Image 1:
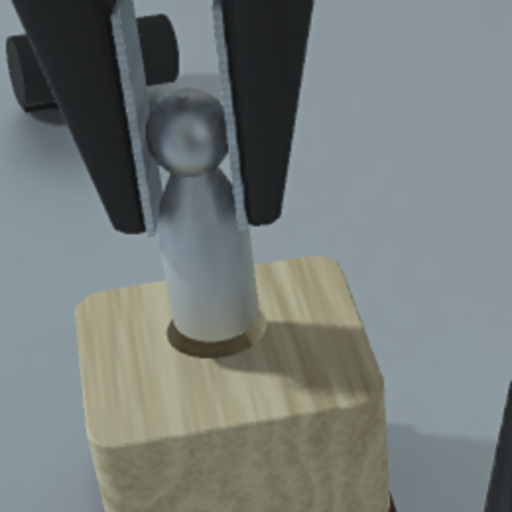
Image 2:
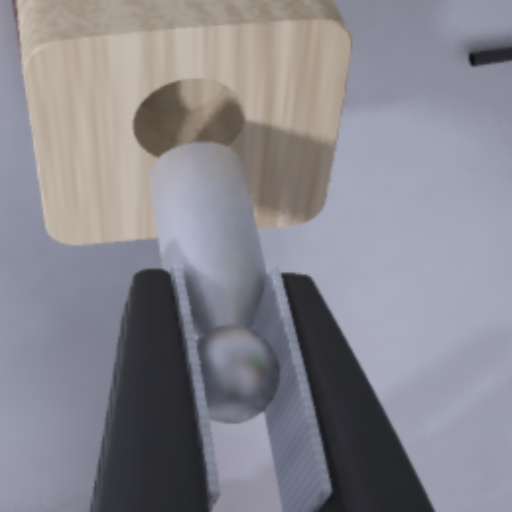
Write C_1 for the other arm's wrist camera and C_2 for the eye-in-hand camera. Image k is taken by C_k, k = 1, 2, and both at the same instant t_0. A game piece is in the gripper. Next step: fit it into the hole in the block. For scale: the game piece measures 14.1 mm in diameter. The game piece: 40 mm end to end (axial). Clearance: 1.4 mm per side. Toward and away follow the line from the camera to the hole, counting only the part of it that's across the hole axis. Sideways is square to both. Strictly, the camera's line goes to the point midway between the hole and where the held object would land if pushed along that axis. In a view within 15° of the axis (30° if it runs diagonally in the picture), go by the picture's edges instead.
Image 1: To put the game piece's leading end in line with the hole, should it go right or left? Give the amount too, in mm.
Left, 0.3 mm
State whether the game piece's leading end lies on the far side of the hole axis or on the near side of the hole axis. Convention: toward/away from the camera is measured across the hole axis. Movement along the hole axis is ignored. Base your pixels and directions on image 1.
Near side
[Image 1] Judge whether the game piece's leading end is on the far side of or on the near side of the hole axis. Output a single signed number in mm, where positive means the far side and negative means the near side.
-4.7
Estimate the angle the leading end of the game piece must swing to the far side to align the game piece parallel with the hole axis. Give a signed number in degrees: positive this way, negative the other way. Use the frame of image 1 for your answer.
-3.5
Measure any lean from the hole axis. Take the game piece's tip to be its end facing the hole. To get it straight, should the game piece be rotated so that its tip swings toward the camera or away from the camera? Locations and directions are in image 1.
Toward the camera
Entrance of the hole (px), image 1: [216, 328]
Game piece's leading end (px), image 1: [216, 315]
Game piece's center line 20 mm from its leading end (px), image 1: [201, 212]
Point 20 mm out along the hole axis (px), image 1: [201, 224]
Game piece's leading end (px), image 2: [195, 171]
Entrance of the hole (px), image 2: [189, 121]
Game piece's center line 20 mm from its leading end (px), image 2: [216, 284]
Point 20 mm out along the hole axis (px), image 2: [213, 224]
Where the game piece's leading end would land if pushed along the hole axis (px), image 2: [189, 144]
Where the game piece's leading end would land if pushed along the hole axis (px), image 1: [220, 344]
